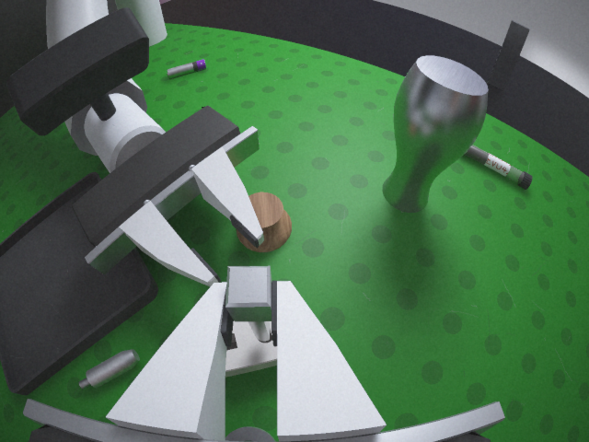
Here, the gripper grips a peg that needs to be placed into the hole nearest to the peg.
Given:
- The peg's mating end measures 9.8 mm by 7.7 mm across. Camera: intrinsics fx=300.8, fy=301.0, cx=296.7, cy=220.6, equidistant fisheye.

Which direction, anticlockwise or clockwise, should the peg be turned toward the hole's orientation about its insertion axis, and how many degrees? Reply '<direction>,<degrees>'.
anticlockwise,13
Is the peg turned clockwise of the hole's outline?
Yes.
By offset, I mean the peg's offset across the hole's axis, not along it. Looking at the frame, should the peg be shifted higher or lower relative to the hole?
Higher
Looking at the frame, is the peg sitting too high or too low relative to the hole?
Too low
